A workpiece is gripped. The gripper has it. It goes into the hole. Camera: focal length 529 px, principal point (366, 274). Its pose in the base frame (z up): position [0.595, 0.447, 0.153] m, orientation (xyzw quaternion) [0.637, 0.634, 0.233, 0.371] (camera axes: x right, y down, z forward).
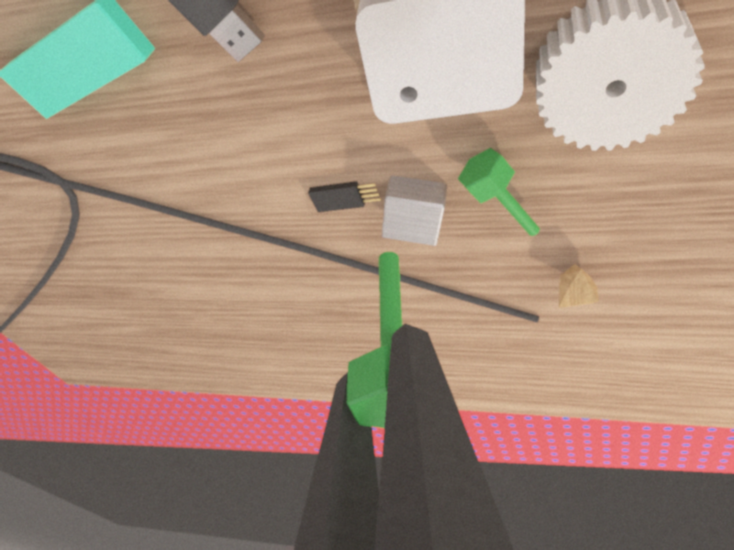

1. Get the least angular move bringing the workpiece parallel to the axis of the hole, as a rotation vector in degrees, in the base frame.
[4, -1, 0]

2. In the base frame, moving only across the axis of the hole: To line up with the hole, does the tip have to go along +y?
yes

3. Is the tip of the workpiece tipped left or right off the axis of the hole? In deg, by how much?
left, 4°

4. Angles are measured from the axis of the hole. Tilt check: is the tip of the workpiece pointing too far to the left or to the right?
left

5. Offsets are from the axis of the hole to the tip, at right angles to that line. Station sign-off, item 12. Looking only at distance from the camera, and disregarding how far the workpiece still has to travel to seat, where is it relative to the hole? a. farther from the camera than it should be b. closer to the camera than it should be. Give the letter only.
a
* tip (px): (388, 258)
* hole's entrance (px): (408, 94)
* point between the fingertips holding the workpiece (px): (378, 354)
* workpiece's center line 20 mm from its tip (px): (391, 330)
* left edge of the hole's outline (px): (399, 94)
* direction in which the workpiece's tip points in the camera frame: [0.00, -0.77, 0.64]
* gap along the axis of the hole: 62.9 mm
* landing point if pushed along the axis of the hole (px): (398, 105)
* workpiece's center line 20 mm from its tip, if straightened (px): (384, 330)
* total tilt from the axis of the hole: 4°
